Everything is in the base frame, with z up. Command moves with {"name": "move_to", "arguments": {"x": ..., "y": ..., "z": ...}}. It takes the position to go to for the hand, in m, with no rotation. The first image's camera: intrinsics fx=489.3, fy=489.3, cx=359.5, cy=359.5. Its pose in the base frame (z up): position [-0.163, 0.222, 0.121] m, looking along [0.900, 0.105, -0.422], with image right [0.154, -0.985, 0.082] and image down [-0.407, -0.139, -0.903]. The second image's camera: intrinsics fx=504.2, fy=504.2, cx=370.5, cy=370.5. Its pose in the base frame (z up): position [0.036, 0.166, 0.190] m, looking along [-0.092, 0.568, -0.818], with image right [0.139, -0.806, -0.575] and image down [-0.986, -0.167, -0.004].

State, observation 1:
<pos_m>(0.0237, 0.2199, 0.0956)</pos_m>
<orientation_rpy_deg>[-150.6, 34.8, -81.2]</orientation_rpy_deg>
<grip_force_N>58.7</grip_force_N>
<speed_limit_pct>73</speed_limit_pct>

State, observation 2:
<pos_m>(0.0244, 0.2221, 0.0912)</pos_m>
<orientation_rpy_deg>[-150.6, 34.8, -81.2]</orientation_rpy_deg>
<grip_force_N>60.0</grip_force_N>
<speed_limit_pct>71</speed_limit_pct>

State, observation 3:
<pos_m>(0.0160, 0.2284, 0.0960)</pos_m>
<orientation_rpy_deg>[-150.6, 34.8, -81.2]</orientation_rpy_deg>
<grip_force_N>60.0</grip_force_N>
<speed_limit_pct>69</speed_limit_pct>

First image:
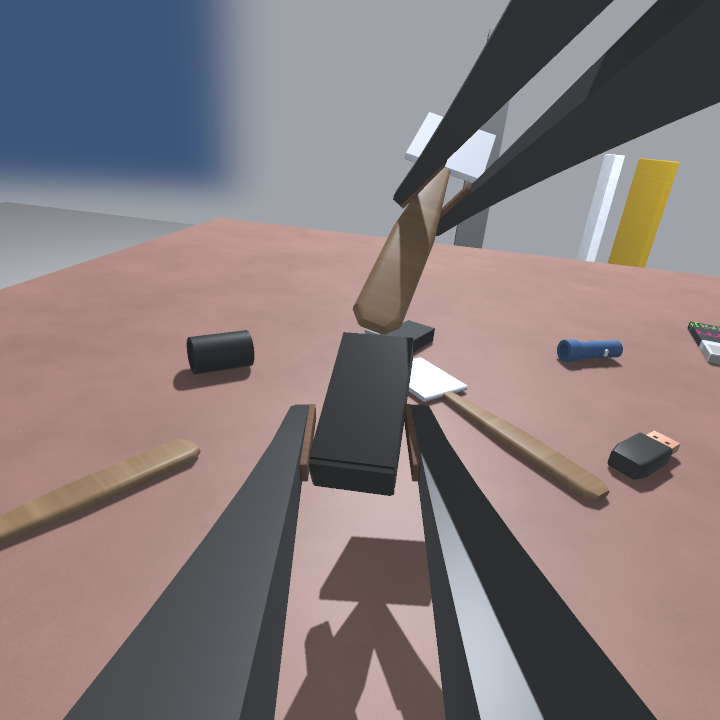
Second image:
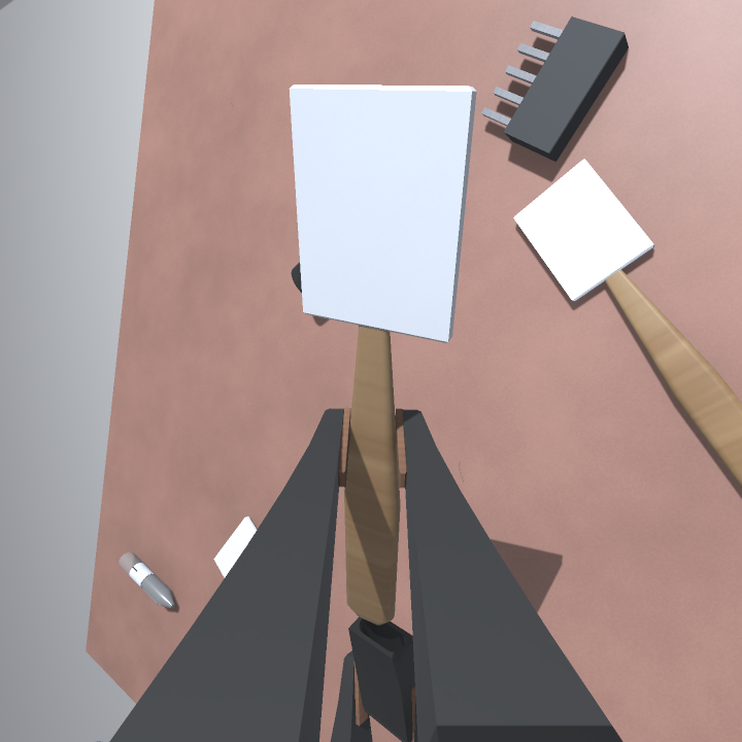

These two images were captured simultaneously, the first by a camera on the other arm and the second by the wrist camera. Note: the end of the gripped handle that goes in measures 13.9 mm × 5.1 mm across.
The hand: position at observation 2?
(0.0244, 0.2221, 0.0912)

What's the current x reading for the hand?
0.0160

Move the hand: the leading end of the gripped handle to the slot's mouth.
{"name": "move_to", "arguments": {"x": 0.0108, "y": 0.2259, "z": 0.0927}}
